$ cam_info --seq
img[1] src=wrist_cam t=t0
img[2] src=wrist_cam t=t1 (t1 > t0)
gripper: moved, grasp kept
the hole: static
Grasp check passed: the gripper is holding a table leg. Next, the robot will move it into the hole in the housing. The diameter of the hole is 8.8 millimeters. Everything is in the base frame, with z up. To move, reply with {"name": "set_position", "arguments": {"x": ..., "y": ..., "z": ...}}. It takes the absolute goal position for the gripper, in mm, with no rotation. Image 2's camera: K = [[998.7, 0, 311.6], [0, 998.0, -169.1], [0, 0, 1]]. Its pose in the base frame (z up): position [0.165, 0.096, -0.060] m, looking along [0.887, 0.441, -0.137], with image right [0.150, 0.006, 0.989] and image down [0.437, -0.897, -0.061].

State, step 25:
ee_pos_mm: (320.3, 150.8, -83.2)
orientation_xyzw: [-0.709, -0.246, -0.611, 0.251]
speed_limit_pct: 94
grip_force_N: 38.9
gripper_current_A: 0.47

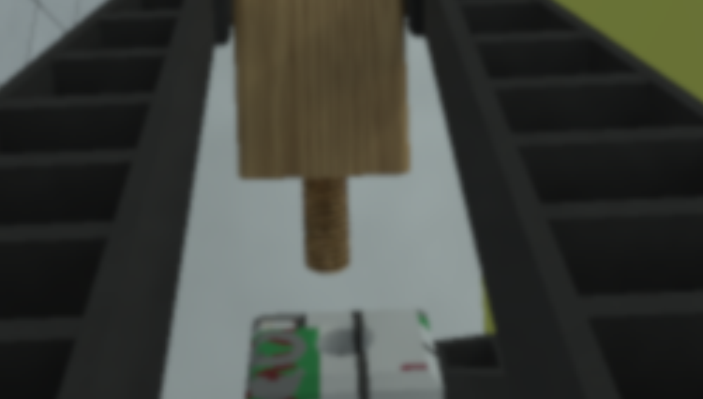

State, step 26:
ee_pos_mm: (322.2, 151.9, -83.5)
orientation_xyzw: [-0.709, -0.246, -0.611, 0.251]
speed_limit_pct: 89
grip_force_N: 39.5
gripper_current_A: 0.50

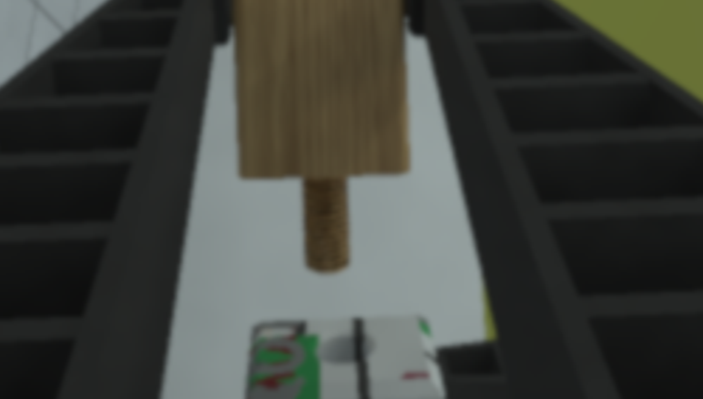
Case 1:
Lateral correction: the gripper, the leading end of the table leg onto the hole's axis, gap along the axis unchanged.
{"name": "set_position", "arguments": {"x": 318.5, "y": 149.8, "z": -80.9}}
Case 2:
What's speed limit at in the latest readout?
89%
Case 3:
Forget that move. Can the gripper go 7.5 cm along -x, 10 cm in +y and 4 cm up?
{"name": "set_position", "arguments": {"x": 247.2, "y": 251.9, "z": -43.5}}
